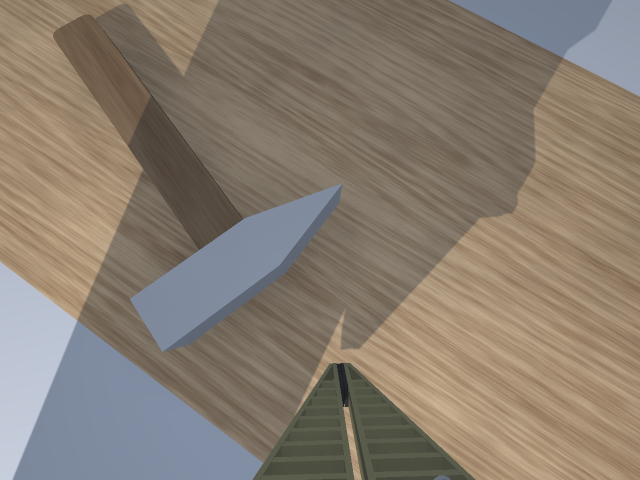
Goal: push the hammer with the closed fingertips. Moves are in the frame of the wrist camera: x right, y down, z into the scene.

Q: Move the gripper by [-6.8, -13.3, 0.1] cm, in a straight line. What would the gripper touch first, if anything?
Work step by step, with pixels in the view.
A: Path of the gripper's tip: [340, 372] to [208, 112]
Height above the table: 1.4 cm to 4.3 cm
After 5.7 cm, a finger hits the hammer at [276, 266].
Answer: The hammer
